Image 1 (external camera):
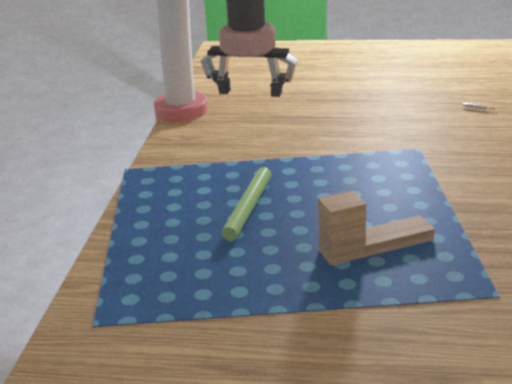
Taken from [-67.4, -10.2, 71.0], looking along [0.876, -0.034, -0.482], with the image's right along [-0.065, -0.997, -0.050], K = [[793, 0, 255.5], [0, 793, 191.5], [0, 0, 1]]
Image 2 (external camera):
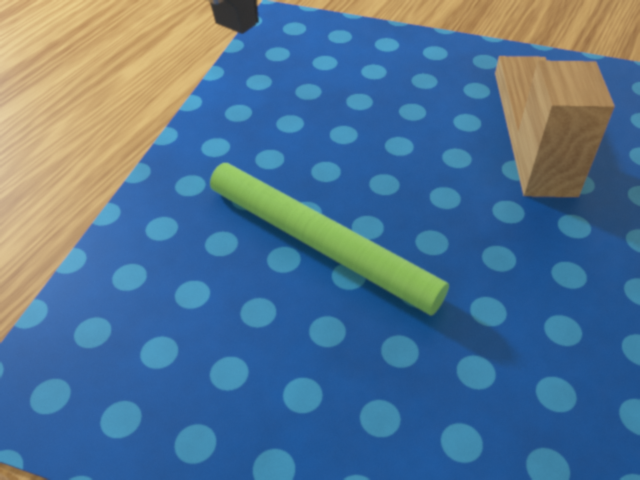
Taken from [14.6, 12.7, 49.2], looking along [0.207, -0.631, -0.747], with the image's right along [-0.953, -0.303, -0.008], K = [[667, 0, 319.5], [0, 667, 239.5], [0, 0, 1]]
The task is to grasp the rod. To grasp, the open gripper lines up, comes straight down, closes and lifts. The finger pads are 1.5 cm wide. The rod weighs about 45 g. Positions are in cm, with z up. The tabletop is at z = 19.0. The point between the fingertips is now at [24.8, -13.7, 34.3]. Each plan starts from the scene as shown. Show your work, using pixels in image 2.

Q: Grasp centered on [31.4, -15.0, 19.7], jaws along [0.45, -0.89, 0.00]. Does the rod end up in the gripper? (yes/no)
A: Open fingertips: [204, 152] and [208, 209]
Their height above the table: 0.7 cm
Way in: clear.
The fingers overlap it by 1.2 cm from their tips.
They only catch its edge, so the first finger pushes it aside.
Answer: no

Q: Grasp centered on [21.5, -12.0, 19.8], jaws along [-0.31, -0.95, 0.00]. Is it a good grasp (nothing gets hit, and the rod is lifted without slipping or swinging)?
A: Open fingertips: [313, 276] and [366, 218]
Their height above the table: 0.8 cm
Way in: clear.
The fingers overlap it by 1.1 cm from their tips.
Width at the pads: 1.9 cm
Once gripped, the pads press on it head-on.
Weight: about 45 g
Center of mass: [321, 233], 1.4 cm horizontally from the middle of where it's gripped
The pads can hold that.
Answer: Yes

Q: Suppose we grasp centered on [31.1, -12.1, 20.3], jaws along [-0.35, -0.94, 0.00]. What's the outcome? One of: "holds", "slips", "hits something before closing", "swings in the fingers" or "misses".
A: Open fingertips: [156, 230] and [221, 179]
Their height above the table: 1.3 cm
Way in: a finger hits the rod at [219, 165].
Answer: hits something before closing

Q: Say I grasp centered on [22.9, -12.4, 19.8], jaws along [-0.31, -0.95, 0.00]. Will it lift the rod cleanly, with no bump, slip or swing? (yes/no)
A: Open fingertips: [291, 265] and [345, 208]
Their height above the table: 0.8 cm
Way in: clear.
The fingers overlap it by 1.2 cm from their tips.
Width at the pads: 1.9 cm
Once gripped, the pads press on it head-on.
Weight: about 45 g
Center of mass: [321, 233], 0.0 cm horizontally from the middle of where it's gripped
The pads can hold that.
Answer: yes

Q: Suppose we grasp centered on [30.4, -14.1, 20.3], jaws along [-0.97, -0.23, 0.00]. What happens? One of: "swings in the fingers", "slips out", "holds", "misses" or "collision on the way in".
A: Open fingertips: [170, 182] and [256, 187]
Their height above the table: 1.3 cm
Way in: a finger hits the rod at [256, 186].
Answer: collision on the way in

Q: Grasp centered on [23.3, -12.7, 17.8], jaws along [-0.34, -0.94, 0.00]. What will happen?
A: Open fingertips: [287, 280] and [341, 226]
Their height above the table: -1.2 cm
Way in: a finger hits the table at [332, 209].
Answer: A finger hits the table on the way in.
